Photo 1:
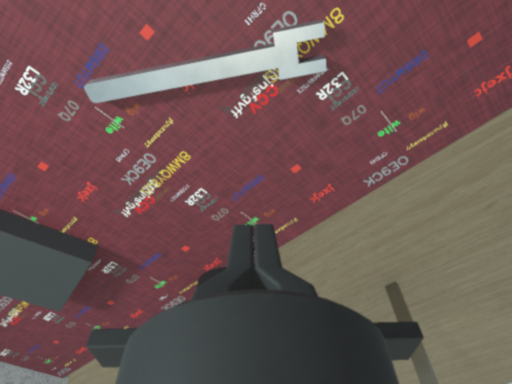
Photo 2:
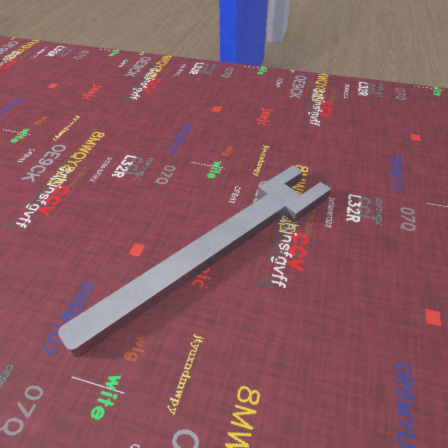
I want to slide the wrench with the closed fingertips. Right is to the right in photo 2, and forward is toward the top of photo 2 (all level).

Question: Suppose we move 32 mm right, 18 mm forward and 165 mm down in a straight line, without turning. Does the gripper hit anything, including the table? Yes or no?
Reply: No
